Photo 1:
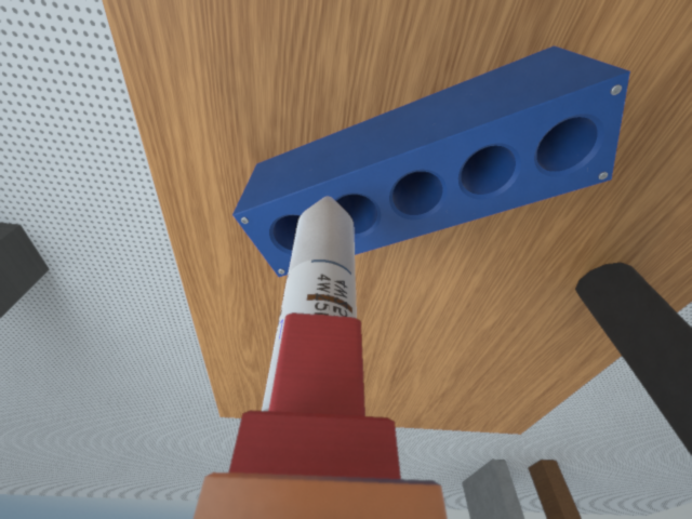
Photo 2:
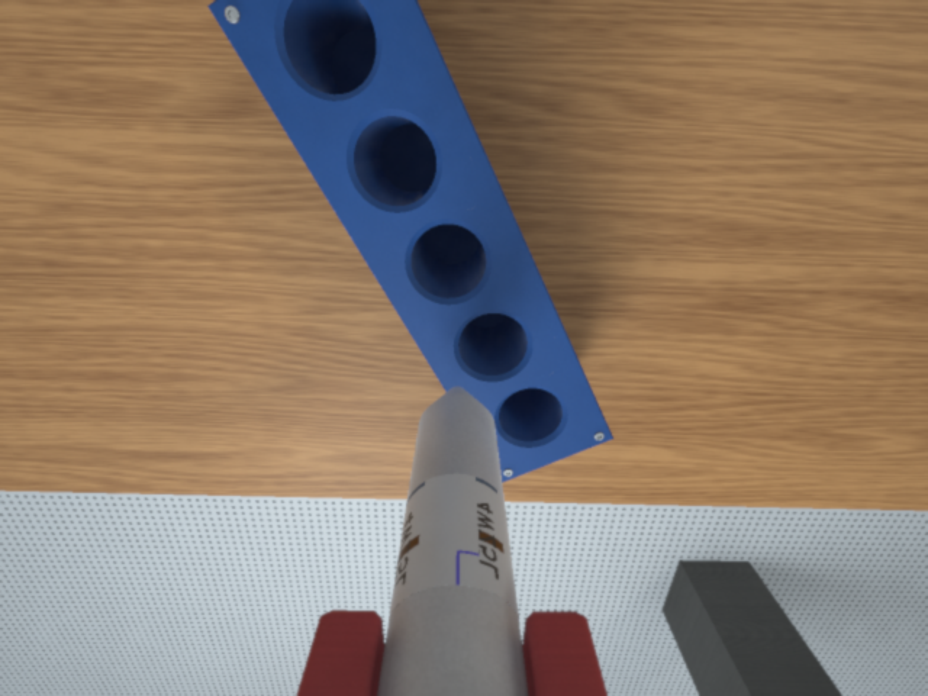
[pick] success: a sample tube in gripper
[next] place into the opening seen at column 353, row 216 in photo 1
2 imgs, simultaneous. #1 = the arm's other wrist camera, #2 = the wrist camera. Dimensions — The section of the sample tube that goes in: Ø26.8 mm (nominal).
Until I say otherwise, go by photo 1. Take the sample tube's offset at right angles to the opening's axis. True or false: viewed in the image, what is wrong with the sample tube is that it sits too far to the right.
False

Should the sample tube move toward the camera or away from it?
away

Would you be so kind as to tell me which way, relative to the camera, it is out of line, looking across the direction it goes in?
Toward the camera
